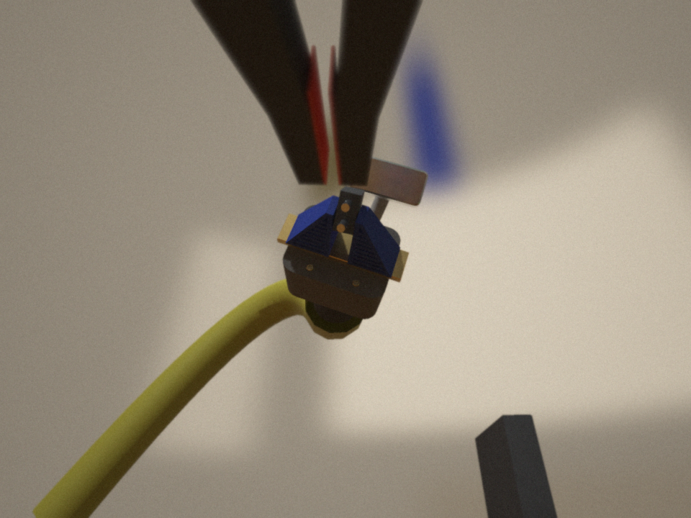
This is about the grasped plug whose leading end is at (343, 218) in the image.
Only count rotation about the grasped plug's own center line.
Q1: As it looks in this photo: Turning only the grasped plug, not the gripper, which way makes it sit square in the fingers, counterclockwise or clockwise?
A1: clockwise

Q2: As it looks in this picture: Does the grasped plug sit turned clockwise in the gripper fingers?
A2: no

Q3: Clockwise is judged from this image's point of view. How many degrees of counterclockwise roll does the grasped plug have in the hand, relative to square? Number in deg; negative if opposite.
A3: +4

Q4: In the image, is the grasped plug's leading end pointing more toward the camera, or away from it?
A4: toward
